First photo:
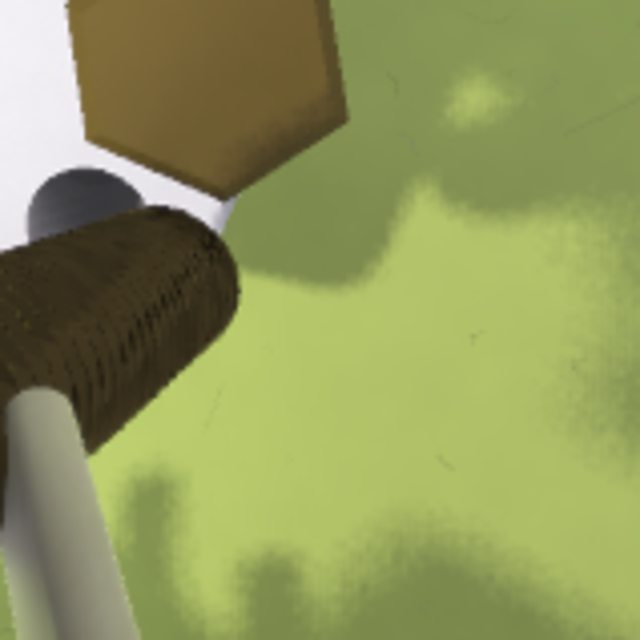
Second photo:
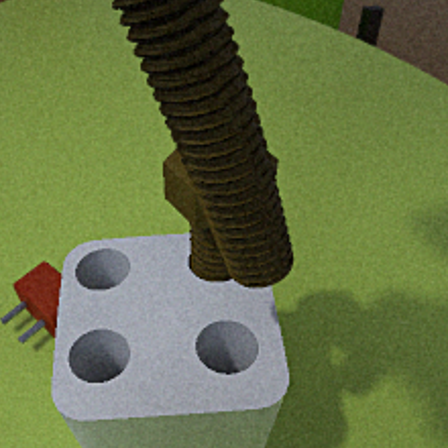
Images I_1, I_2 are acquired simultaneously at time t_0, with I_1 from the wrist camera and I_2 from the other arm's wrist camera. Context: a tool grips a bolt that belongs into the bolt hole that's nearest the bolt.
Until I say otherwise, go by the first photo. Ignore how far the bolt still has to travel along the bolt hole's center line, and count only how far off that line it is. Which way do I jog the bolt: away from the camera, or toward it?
away

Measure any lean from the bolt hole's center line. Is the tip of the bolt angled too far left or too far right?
Too far right

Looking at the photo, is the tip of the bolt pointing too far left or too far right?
It's pointing too far right.

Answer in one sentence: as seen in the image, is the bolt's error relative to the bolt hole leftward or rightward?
Its error is rightward.

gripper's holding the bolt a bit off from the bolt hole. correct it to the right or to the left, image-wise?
to the left

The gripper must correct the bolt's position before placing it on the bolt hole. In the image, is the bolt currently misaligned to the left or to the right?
To the right

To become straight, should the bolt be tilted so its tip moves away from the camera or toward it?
It should be tilted so its tip moves toward the camera.

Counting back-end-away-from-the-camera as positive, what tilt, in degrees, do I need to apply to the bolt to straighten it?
9.7 degrees
